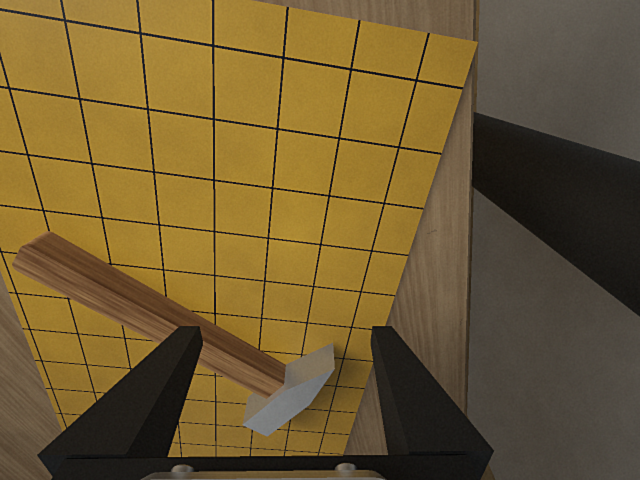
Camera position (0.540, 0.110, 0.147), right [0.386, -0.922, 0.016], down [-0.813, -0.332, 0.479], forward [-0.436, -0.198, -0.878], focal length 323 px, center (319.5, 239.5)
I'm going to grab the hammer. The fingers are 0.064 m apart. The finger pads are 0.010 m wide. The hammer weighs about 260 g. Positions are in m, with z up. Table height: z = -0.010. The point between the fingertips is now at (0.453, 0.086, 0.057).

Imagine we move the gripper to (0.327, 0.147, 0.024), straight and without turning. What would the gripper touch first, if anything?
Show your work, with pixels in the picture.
Path of the gripper's tip: (286, 334) to (122, 408)
Height above the table: 0.067 m to 0.034 m
Nothing is in the way.
Answer: Nothing
